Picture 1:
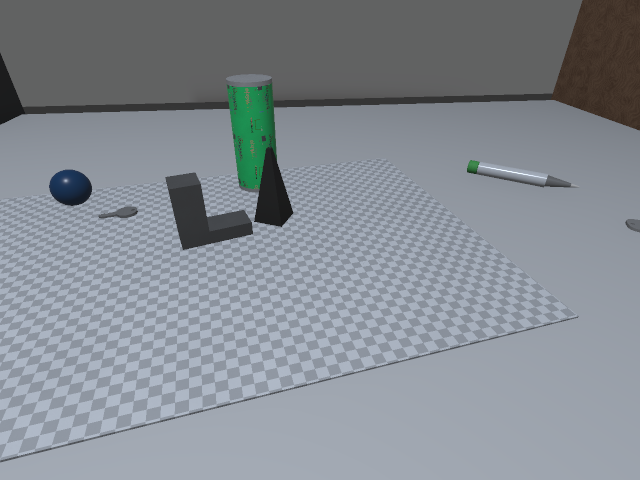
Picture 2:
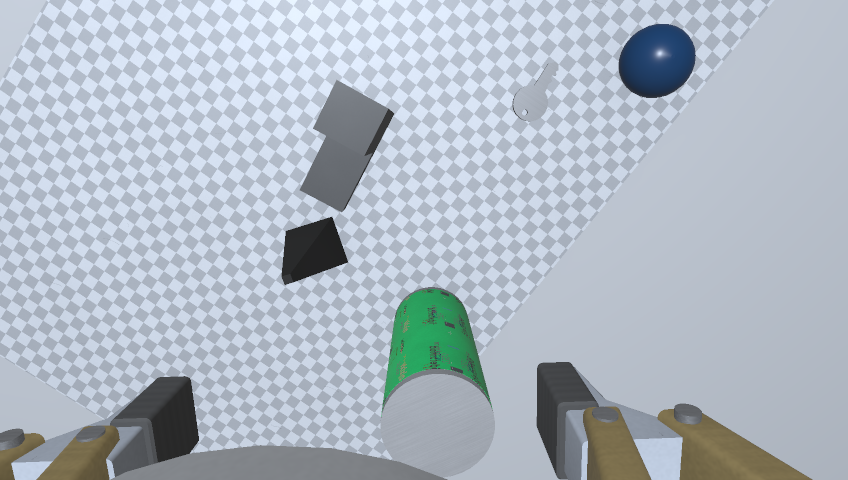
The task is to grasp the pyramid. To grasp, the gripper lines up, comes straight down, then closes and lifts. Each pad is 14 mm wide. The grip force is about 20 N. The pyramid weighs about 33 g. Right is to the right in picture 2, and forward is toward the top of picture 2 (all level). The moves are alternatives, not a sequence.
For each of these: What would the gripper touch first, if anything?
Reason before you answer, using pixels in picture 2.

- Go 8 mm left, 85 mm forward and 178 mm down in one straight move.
Path of the gripper's tip: (366, 402) to (381, 90)
Height above the table: 238 mm to 59 mm
Nothing is in the way.
Answer: Nothing

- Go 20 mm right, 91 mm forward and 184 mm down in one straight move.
Path of the gripper's tip: (366, 402) to (432, 79)
Height above the table: 238 mm to 54 mm
After 193 mm, a finger hits the stepped block at (341, 106).
Answer: The stepped block

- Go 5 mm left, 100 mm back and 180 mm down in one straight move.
Path of the gripper's tip: (366, 402) to (391, 401)
Height above the table: 238 mm to 58 mm
After 119 mm, a finger hits the can at (490, 404).
Answer: The can

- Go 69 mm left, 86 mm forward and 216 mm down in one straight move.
Path of the gripper's tip: (366, 402) to (287, 93)
Height above the table: 238 mm to 22 mm
After 193 mm, a finger hits the stepped block at (370, 133).
Answer: The stepped block
